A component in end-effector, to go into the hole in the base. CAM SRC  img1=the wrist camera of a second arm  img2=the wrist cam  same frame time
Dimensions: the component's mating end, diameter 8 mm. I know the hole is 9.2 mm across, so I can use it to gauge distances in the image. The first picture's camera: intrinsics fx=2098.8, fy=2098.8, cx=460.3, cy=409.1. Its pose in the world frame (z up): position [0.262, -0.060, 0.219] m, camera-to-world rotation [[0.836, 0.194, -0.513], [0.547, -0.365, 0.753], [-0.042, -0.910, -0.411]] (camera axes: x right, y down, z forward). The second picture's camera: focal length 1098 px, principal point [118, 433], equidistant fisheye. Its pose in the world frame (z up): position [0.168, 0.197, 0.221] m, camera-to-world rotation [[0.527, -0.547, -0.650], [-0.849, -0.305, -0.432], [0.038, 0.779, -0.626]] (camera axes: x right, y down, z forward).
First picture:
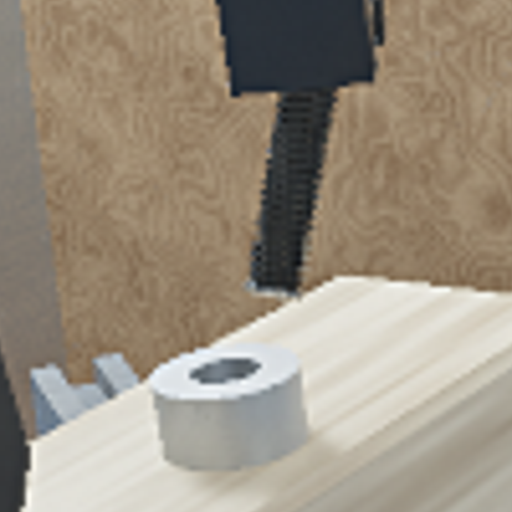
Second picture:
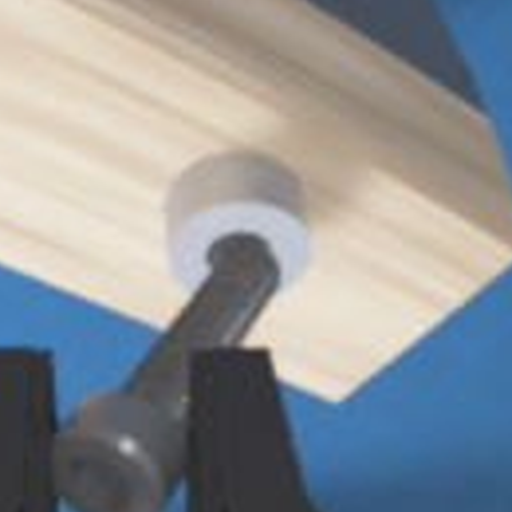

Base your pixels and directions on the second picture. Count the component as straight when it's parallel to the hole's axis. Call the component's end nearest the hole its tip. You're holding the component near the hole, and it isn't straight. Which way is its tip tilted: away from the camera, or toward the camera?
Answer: away
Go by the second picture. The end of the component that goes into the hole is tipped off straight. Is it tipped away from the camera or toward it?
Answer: away
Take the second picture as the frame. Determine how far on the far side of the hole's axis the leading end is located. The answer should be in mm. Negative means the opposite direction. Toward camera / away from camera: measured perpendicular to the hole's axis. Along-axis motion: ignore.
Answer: -7
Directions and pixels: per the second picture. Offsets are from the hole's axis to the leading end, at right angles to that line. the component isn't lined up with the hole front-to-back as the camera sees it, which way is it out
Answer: forward, toward the camera
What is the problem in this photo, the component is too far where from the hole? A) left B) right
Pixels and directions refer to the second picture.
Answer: B
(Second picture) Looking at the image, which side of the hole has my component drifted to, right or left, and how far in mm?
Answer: Right, 1 mm
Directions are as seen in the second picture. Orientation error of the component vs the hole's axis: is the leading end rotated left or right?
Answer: Right
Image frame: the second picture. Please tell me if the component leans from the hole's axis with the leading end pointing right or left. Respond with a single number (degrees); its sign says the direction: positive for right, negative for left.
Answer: +21.7
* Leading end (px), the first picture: [272, 295]
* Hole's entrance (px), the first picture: [224, 370]
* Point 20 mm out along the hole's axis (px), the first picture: [202, 222]
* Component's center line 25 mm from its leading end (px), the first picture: [306, 102]
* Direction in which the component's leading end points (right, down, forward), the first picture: [-0.17, 0.98, -0.04]
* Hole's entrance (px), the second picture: [239, 256]
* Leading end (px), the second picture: [252, 269]
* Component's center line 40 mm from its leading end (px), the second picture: [113, 465]
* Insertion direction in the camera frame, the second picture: [0.00, -0.82, 0.58]
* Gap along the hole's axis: 10 mm
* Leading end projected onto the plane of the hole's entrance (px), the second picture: [245, 214]
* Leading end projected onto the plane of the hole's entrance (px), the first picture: [282, 366]
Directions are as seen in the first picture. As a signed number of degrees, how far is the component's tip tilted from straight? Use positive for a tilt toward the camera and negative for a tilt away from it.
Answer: +22.8°
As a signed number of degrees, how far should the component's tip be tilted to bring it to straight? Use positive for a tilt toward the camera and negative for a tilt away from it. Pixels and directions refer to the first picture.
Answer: -22.8°
